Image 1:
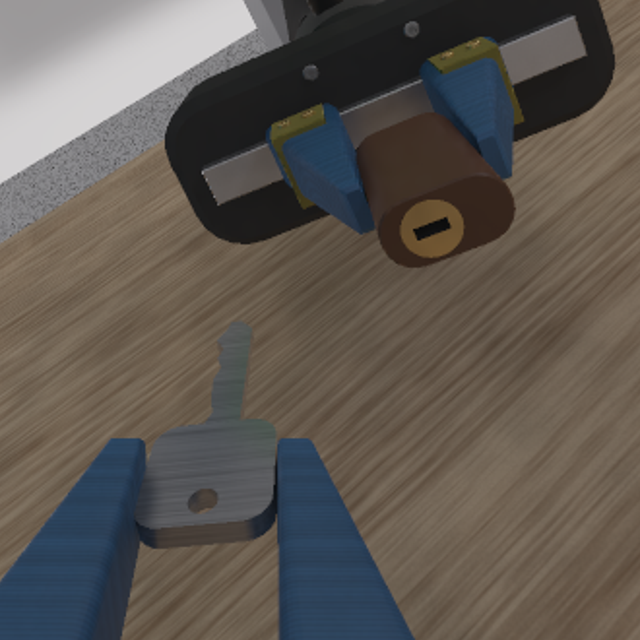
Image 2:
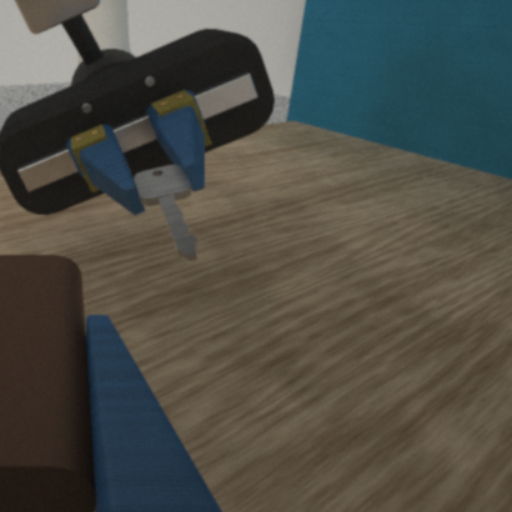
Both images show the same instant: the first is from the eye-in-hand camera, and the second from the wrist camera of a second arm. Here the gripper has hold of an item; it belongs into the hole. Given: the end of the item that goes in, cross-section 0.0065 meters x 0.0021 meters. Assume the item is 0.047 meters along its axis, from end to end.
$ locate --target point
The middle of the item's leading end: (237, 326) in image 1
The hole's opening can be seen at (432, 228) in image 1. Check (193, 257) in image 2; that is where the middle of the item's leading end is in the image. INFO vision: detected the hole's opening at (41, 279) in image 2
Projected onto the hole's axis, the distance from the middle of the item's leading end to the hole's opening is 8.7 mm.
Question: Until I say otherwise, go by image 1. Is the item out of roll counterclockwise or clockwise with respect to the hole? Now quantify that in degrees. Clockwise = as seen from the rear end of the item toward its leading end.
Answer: clockwise, 15°
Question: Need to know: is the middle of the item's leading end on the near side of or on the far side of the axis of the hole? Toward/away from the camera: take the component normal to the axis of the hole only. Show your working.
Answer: Image 1: leading end at (237, 326), hole at (432, 228)
Image 2: leading end at (193, 257), hole at (41, 279)
Let g be the gap along the axis, d the offset away from image 1's camera, and s the offset to the right in image 1
s ≈ -40.2 mm
In image 1 it looks 1.9 mm out along the axis: 0.46 g + 0.84 d + 0.29 s = 1.9
In image 2 it looks 7.9 mm out along the axis: 0.66 g - 0.71 d - 0.26 s = 7.9
Solving: g = 8.5 mm, d = 11.5 mm
Answer: far side
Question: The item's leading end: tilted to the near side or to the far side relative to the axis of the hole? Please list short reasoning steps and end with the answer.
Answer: If it were straight, the item would be seen about 33° from end-on
It's seen about 32° from end-on
Its rear end leans 33 - 32 = 1° to the near side, so its leading end points to the far side
Answer: far side
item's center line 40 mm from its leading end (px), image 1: (208, 489)
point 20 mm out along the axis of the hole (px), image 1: (457, 279)
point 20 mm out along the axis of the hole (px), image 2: (44, 232)
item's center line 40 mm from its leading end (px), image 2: (160, 181)
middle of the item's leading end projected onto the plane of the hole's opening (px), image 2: (203, 279)
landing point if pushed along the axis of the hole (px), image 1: (241, 302)
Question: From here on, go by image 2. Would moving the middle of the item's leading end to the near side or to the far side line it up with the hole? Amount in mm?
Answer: near side, 8.4 mm
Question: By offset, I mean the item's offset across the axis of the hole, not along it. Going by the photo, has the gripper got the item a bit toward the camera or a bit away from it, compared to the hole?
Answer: A bit away from the camera, 8.4 mm.
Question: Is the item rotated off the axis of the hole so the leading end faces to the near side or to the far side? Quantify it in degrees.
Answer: far side, 2°
